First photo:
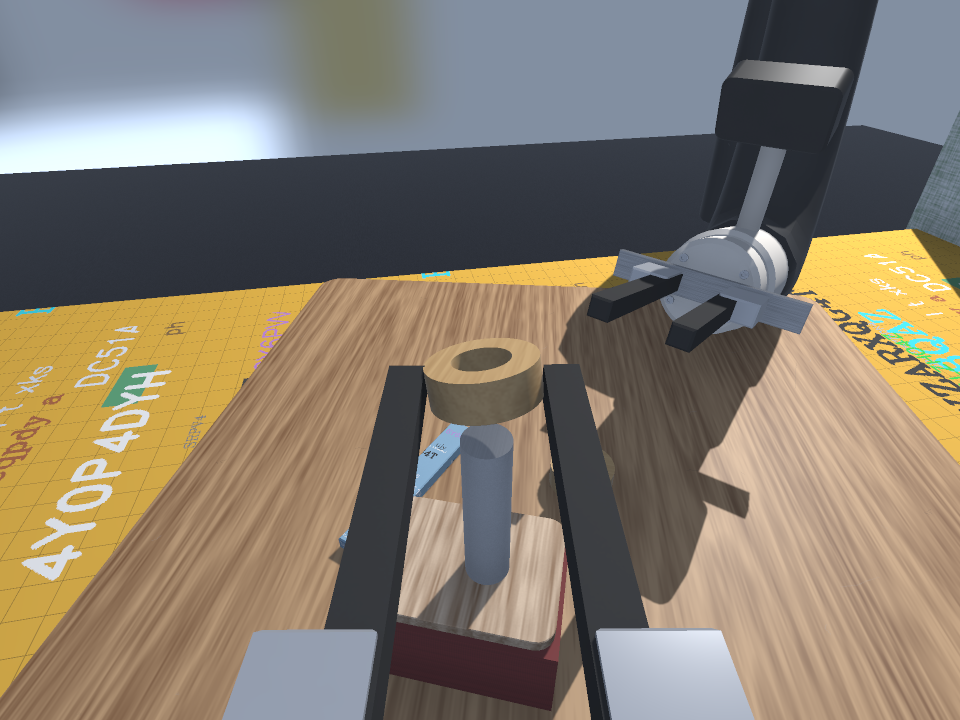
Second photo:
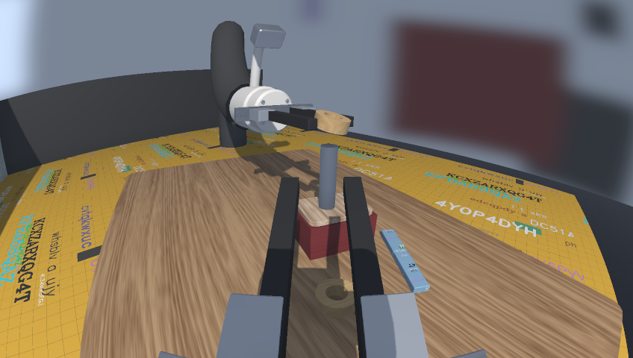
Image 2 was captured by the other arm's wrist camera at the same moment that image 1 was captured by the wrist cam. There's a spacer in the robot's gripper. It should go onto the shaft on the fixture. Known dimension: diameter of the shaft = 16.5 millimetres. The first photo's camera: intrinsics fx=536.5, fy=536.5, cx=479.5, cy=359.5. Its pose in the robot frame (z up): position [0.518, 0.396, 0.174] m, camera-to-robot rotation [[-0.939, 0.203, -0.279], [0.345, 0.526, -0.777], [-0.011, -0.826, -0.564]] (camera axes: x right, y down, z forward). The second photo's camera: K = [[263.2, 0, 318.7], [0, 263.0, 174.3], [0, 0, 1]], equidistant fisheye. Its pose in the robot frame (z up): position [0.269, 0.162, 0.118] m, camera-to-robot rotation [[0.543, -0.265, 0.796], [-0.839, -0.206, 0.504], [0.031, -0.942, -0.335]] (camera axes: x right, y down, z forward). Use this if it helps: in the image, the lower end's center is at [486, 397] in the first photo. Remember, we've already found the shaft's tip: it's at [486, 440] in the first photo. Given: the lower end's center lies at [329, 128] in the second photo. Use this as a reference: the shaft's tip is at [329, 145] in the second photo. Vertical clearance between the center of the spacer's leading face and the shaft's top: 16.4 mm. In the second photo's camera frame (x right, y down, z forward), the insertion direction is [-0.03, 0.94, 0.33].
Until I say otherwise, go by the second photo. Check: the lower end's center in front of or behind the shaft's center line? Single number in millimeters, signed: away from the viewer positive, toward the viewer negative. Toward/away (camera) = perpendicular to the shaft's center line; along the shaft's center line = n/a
-0.1
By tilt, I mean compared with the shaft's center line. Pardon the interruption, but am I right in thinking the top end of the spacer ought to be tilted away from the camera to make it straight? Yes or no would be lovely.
Yes
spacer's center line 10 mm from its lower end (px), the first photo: [482, 366]
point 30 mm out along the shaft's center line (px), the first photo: [486, 358]
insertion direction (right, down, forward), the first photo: [0.01, 0.83, 0.56]
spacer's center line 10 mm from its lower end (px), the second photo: [332, 118]
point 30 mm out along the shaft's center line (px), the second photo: [330, 113]
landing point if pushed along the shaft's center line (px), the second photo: [329, 145]
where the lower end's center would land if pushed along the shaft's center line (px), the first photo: [487, 440]
